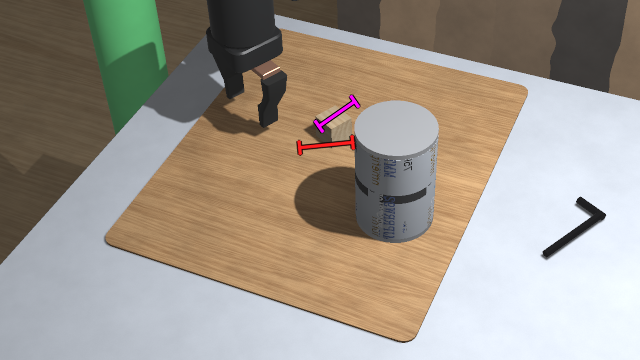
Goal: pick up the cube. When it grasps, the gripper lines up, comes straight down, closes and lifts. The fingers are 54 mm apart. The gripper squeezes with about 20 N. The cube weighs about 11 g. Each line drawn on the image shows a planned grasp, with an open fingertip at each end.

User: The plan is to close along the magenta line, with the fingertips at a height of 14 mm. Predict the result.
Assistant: A finger hits the cube on the way in.
